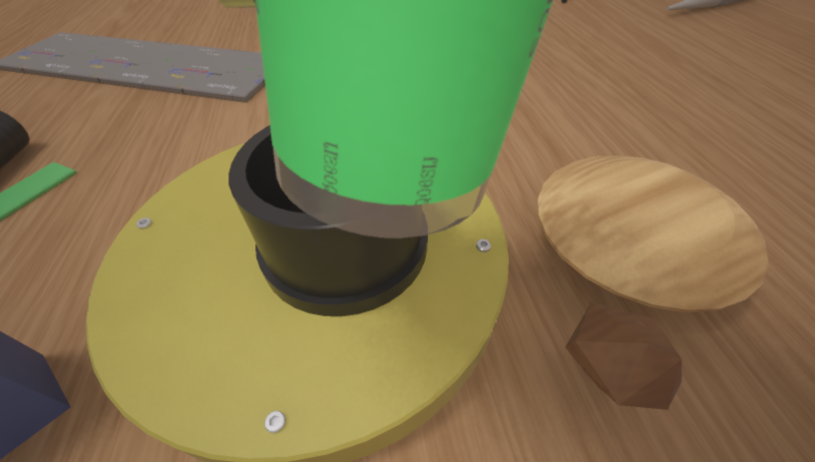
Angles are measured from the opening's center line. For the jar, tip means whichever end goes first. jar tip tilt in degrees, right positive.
-9.5
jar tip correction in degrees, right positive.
9.5
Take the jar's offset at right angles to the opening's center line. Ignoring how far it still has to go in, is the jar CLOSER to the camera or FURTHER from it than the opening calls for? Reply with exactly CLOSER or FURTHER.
CLOSER
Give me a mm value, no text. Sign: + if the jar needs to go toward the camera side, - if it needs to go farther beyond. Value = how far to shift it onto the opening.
-23
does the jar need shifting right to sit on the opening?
no
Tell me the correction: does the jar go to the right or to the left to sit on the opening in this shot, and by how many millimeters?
To the left, 11 millimeters
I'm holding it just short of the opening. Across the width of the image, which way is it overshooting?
To the right.
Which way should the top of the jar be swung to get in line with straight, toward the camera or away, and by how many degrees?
Toward the camera, 3.9°
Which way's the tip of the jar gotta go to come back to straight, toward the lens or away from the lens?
Away
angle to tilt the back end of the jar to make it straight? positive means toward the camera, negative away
+3.9°
